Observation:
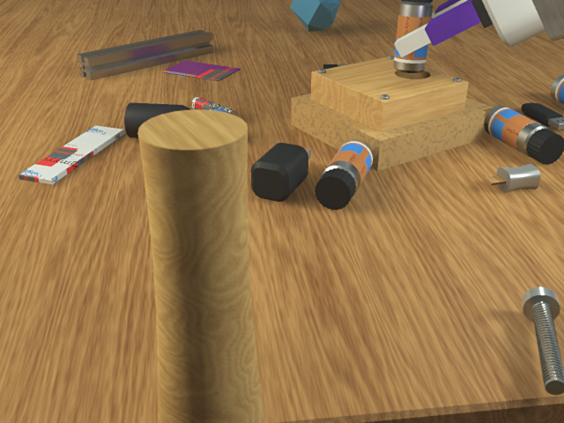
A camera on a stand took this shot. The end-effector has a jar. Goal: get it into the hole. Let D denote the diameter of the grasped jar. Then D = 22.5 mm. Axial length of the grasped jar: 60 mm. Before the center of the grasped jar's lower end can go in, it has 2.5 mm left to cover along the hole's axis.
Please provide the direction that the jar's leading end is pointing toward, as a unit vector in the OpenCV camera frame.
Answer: [-0.04, 0.93, 0.38]

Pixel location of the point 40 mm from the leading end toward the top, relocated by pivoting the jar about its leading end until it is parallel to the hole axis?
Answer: (414, 13)

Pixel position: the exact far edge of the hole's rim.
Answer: (413, 69)

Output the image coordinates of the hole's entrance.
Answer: (412, 74)

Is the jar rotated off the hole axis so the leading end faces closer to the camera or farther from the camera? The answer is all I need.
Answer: closer

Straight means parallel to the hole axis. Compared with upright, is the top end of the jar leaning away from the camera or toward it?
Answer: away

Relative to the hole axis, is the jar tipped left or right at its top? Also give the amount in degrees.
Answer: right, 1°

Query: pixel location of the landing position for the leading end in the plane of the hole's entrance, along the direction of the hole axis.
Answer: (408, 74)

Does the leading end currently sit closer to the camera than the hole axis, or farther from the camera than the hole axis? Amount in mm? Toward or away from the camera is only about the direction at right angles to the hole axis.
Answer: Hard to tell from this view: probably between 7.0 mm closer and 4.0 mm farther. I'd look again from closer, or from another side.

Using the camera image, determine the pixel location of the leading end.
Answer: (408, 70)
